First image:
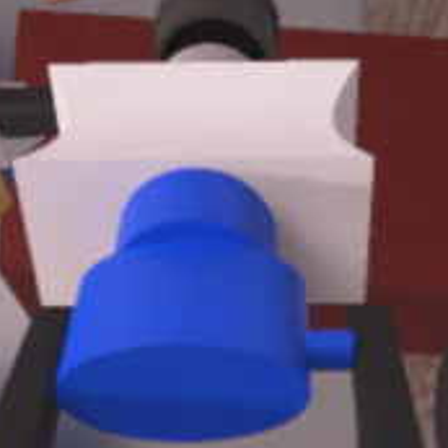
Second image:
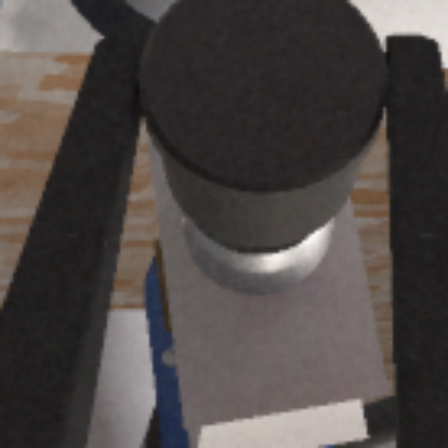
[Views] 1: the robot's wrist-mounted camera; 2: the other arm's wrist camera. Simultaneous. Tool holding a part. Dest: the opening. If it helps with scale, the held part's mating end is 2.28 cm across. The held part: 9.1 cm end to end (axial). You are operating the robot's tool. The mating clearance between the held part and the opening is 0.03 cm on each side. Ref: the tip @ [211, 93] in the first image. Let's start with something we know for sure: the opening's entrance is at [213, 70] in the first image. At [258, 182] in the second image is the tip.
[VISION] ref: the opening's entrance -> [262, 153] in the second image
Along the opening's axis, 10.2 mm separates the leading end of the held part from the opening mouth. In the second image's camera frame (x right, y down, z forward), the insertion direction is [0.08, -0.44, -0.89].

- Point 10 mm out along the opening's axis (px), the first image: [211, 91]
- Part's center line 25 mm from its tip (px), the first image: [205, 154]
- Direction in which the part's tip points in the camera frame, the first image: [0.00, -0.65, 0.76]
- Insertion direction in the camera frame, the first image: [0.00, -0.65, 0.76]
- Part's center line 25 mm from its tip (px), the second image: [257, 240]
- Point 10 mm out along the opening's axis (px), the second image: [261, 181]
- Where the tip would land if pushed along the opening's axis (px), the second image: [259, 154]
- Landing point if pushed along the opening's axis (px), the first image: [213, 71]

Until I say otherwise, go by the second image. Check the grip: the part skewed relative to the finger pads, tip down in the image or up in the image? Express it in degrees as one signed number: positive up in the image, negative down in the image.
0

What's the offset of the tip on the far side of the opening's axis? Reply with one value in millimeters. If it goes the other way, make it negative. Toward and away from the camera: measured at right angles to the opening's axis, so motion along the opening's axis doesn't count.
-0.1
